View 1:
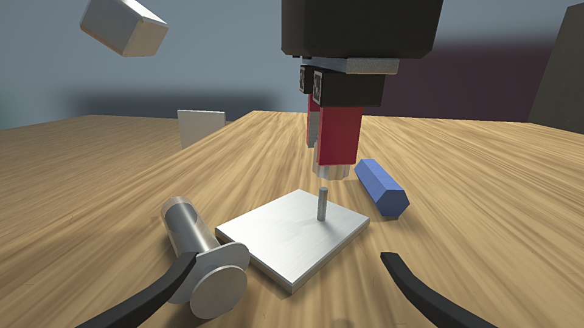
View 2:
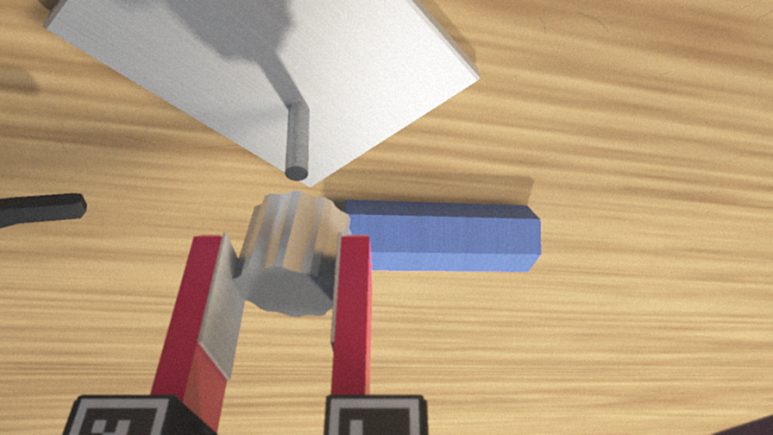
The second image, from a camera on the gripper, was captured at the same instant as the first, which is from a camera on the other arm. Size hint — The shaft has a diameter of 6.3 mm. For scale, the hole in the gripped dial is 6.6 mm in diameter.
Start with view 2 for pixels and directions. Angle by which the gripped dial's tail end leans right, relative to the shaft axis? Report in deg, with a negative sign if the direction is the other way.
-10
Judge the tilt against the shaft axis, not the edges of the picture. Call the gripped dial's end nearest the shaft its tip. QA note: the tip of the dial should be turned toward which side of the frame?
Left
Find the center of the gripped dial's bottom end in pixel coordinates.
(303, 221)
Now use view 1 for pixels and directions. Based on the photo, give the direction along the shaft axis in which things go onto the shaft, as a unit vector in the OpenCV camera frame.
[-0.03, 0.94, 0.34]
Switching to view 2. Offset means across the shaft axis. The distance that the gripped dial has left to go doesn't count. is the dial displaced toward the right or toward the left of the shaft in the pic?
toward the right
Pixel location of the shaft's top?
(296, 173)
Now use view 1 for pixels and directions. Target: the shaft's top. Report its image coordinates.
(323, 188)
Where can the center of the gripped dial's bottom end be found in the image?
(330, 170)
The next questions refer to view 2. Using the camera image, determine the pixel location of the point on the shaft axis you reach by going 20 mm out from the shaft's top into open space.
(294, 235)
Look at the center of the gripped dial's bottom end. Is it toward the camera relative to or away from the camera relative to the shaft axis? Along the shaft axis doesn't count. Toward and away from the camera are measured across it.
Away
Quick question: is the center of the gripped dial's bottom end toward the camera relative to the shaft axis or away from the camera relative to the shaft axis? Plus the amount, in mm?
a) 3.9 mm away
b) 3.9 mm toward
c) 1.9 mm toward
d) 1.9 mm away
a
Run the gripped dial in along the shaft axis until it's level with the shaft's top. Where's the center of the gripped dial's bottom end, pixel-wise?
(304, 183)
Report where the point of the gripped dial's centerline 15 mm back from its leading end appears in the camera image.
(291, 271)
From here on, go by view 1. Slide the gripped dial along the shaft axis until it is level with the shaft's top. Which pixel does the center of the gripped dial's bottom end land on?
(328, 187)
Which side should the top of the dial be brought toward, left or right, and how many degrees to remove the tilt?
Left, 2°
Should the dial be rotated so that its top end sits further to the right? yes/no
no
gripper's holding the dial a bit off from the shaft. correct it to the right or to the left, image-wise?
to the left
